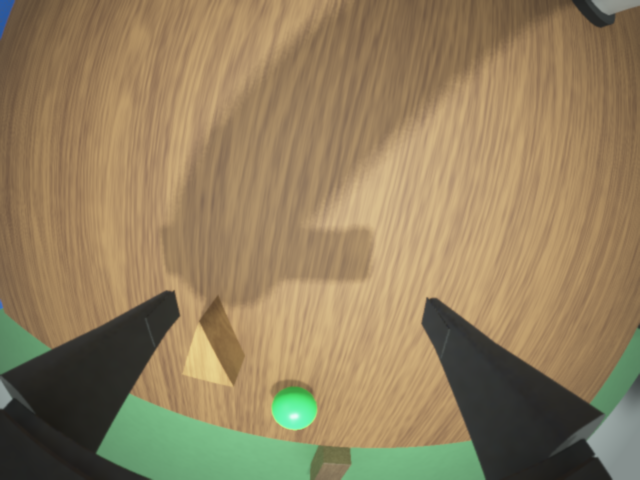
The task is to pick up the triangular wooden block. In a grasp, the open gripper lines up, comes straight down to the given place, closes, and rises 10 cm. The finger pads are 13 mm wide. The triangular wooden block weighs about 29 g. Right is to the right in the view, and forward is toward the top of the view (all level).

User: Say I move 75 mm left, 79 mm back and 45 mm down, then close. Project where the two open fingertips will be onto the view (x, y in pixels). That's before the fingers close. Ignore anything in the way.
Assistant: (147, 353) and (273, 372)

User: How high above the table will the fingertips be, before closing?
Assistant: 39 mm

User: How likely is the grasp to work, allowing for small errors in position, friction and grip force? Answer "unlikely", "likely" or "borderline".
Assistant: borderline

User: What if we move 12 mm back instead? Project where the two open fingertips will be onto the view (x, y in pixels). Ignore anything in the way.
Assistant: (183, 325) and (418, 333)

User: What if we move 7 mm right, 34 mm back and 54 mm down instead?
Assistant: (237, 309) and (398, 312)
